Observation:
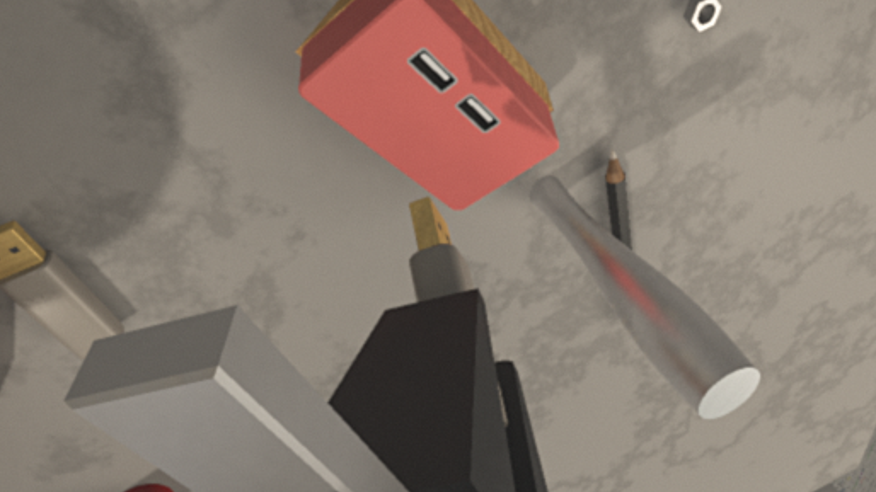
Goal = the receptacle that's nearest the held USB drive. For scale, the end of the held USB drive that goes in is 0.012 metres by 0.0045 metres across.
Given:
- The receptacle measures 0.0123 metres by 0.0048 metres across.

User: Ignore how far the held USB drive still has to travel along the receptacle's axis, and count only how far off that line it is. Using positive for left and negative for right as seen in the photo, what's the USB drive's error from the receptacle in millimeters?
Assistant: +4.6 mm
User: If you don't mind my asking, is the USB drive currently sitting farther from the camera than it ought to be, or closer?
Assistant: farther
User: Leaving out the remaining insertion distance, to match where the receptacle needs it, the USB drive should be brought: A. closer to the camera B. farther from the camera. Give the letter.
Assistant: A
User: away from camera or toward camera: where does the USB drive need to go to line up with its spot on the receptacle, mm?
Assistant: toward camera, 2.7 mm
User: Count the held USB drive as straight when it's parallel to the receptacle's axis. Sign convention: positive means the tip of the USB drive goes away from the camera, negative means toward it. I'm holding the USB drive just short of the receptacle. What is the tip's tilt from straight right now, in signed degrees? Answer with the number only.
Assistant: -8.2
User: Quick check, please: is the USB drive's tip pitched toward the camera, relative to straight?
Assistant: Yes
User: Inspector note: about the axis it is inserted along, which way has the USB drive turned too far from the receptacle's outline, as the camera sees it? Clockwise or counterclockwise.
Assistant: clockwise
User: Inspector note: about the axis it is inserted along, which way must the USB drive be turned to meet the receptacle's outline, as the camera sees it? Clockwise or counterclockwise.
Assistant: counterclockwise
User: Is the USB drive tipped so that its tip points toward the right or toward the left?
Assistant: Its tip points toward the left.
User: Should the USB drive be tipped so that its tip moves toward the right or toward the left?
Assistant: Its tip should move toward the right.
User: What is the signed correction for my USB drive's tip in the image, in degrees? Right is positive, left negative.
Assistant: 5.8°
